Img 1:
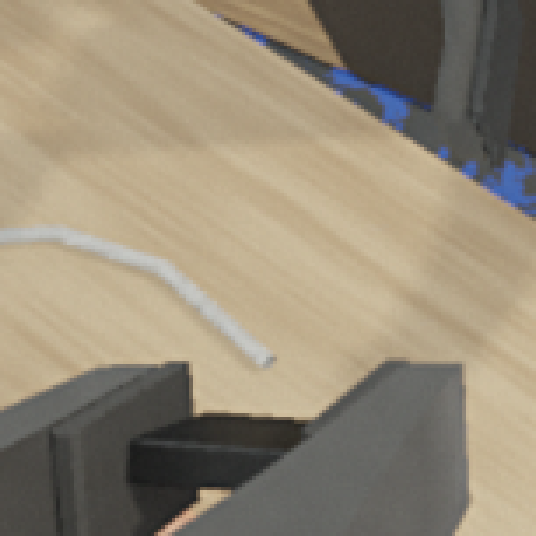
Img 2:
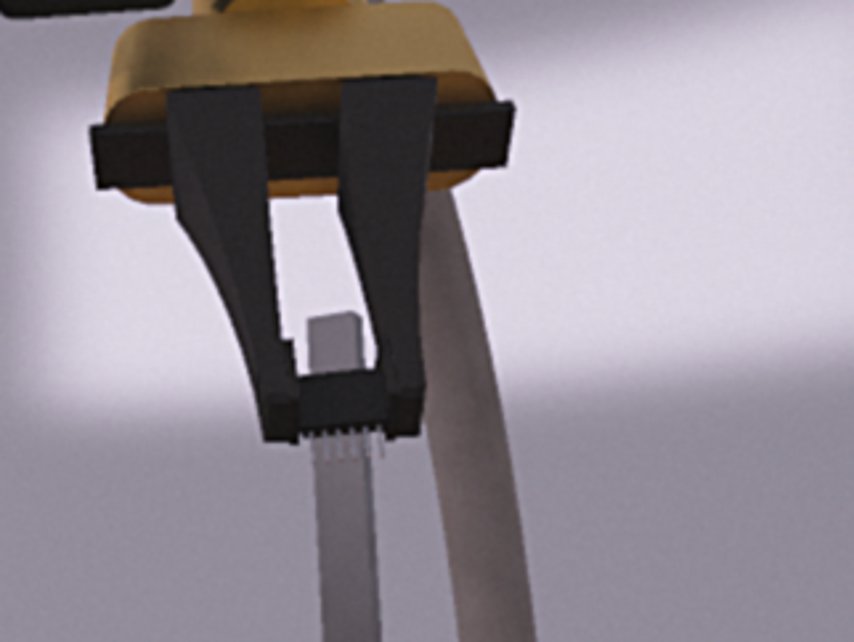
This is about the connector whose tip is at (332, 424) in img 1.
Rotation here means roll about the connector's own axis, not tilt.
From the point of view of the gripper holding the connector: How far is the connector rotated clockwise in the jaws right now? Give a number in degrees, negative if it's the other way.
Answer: 5
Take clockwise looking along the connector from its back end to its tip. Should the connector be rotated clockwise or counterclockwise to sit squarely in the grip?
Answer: Counterclockwise
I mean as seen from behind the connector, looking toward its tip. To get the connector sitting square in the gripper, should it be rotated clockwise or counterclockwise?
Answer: Counterclockwise
